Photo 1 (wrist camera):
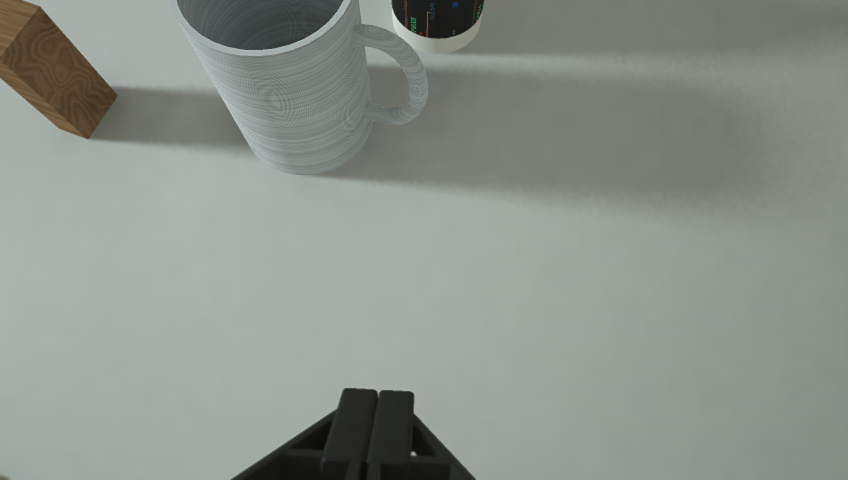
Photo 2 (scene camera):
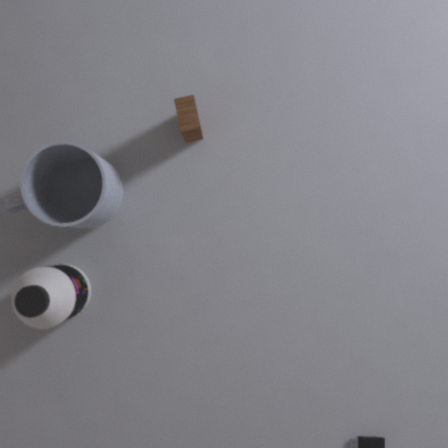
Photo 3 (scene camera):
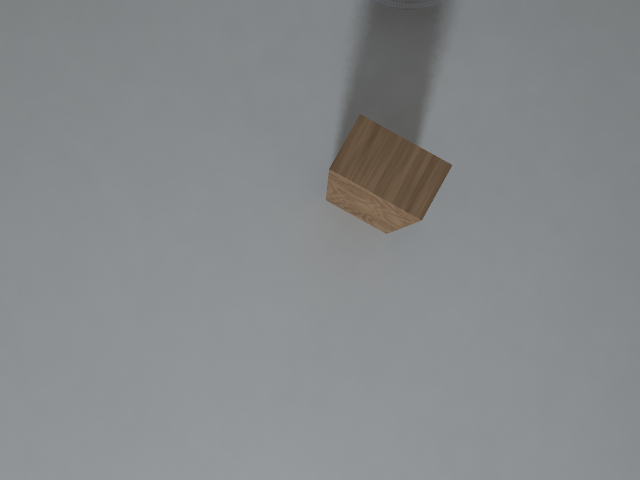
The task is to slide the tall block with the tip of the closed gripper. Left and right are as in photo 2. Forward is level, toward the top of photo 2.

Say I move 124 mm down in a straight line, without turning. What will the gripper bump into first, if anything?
Nothing
